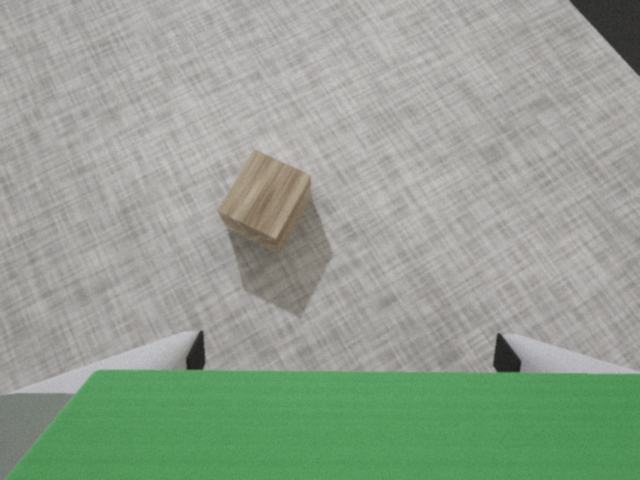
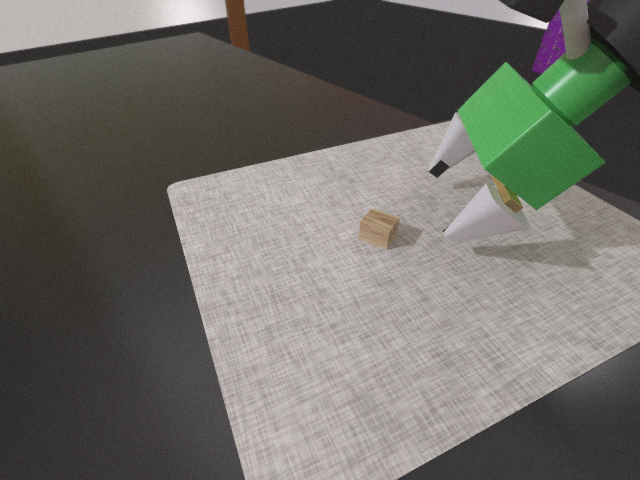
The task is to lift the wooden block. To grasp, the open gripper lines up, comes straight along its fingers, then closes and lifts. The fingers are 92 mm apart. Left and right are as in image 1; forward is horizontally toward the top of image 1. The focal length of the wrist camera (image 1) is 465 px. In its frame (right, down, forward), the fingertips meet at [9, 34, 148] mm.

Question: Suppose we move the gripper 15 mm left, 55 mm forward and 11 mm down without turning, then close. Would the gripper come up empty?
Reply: No
